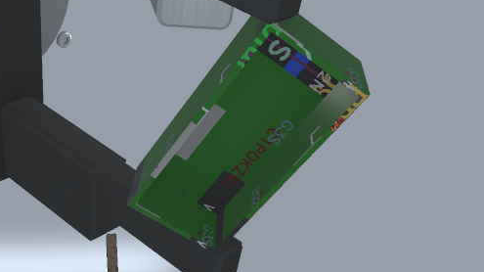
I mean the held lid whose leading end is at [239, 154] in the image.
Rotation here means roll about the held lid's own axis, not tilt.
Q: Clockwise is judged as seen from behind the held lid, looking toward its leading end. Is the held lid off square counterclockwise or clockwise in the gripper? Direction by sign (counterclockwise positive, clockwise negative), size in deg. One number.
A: 26

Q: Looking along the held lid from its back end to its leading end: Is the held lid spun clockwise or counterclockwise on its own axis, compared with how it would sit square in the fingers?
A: counterclockwise

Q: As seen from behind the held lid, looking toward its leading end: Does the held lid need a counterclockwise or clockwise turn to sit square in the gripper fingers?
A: clockwise
